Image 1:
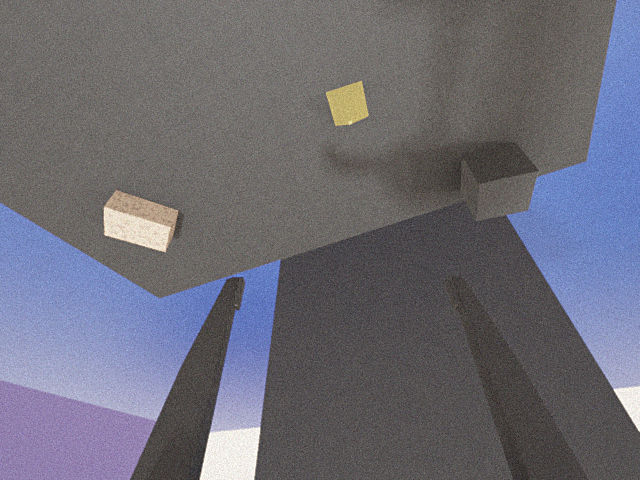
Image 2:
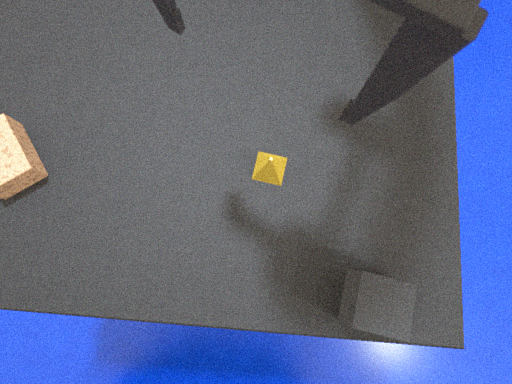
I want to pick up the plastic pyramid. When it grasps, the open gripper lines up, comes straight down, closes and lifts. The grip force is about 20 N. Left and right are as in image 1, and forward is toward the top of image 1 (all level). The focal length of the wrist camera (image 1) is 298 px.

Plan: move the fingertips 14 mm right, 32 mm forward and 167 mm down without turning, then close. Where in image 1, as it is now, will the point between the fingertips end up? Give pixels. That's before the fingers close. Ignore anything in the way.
(354, 79)

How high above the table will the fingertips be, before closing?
18 mm

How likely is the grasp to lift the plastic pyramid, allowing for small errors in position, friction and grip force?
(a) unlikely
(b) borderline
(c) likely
a

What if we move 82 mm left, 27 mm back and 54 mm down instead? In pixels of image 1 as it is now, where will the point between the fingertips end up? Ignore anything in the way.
(217, 236)

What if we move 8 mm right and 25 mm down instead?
(356, 241)

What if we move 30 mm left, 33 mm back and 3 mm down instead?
(288, 307)

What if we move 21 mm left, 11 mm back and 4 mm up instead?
(302, 298)

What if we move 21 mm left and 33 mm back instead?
(303, 312)

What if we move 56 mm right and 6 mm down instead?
(456, 270)

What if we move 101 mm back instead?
(336, 359)

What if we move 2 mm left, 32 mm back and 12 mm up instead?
(338, 331)
